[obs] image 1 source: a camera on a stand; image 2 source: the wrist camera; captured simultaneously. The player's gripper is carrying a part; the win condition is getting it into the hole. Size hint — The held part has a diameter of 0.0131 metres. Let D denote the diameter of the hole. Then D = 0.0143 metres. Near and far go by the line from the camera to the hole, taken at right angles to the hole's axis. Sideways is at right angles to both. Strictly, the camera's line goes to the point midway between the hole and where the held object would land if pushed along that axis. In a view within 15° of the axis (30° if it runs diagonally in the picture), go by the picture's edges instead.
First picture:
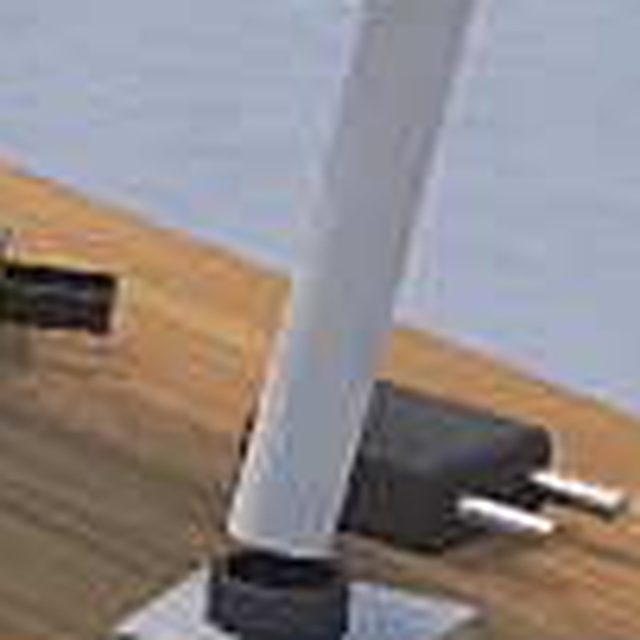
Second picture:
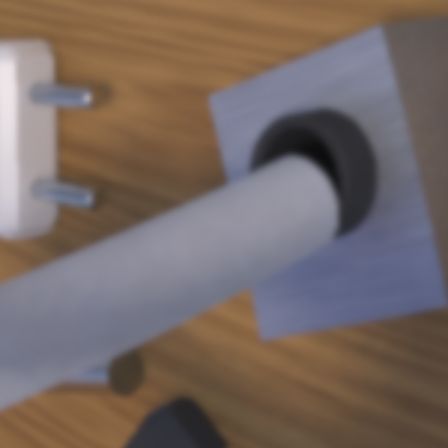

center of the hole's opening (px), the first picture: [281, 570]
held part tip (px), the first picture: [277, 541]
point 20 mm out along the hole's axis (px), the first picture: [298, 418]
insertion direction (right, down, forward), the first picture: [-0.12, 0.94, 0.32]
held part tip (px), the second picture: [300, 203]
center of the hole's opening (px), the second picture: [295, 181]
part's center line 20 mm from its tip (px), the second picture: [191, 259]
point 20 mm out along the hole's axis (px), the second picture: [191, 204]
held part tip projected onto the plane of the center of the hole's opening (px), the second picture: [312, 200]
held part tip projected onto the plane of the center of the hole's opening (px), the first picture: [275, 560]

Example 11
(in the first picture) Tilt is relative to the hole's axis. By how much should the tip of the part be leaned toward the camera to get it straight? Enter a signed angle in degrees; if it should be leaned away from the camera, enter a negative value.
-7.3°

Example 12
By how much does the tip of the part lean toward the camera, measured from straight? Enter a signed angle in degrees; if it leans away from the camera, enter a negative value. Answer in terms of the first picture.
7.3°

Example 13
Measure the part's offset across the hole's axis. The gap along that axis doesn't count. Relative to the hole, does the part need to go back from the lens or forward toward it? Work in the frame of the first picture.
Forward toward the lens, 3.8 mm.

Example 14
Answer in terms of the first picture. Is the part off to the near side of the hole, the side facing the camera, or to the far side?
far

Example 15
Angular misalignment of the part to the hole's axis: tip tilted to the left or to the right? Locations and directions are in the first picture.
left

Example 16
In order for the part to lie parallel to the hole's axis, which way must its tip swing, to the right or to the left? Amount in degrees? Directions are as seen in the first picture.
8.2° right

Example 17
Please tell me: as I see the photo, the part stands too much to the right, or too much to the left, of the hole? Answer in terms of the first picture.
Too much to the left

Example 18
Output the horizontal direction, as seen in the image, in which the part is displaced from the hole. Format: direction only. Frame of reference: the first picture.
left
